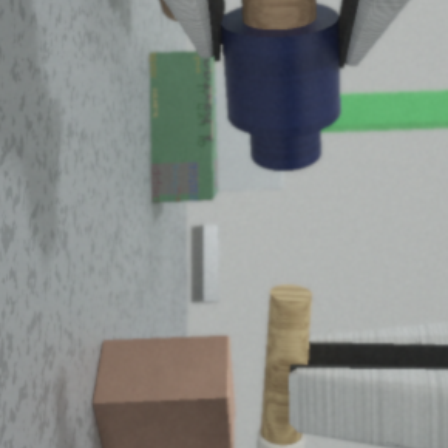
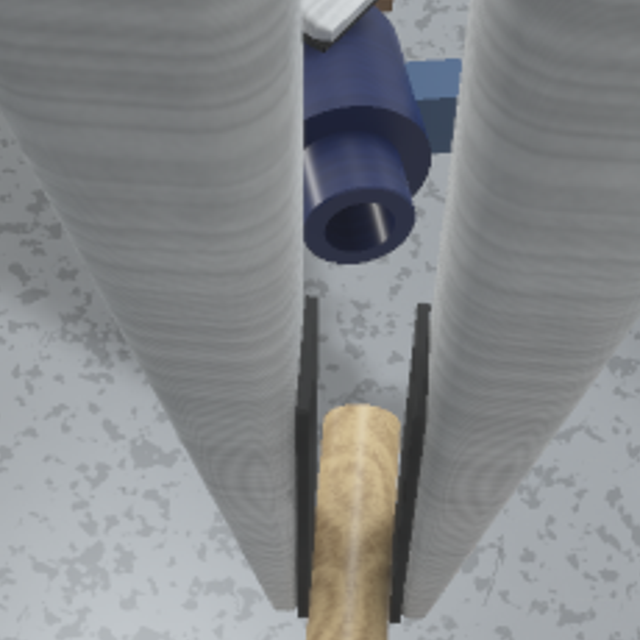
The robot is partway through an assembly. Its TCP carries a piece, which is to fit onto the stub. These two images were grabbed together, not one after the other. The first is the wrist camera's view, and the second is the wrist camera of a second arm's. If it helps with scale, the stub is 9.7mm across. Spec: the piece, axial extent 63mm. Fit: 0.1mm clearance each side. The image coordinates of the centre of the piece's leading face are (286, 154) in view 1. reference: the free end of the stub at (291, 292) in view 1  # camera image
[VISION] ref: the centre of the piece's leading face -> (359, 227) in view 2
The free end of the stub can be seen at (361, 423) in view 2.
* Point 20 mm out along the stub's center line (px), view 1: (297, 205)
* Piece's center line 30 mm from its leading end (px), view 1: (280, 26)
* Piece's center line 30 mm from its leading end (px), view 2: (319, 72)
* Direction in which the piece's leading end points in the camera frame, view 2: [0.21, 0.86, -0.47]
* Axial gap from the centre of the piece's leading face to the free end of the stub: 31.8 mm
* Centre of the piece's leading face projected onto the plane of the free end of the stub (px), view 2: (344, 433)
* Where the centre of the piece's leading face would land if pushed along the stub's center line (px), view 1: (276, 295)
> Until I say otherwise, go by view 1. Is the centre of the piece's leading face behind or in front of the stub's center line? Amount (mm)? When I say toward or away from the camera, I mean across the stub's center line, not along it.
In front, 2.0 mm
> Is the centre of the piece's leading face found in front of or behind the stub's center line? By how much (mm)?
In front, 2.0 mm
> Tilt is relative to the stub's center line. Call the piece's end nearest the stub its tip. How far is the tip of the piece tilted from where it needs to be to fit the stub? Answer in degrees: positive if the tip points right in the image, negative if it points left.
+6°
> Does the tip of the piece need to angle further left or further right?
Further left
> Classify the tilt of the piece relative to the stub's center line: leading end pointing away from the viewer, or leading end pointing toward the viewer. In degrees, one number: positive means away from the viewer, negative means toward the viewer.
15
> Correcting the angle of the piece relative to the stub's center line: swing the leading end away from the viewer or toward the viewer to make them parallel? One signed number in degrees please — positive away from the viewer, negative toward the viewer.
-15
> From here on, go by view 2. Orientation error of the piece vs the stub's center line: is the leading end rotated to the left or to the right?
Right
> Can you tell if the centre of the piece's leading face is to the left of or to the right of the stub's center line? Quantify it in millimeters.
Left, 2.1 mm
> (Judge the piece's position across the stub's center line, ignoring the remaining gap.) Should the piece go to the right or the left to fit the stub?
It should go to the right.
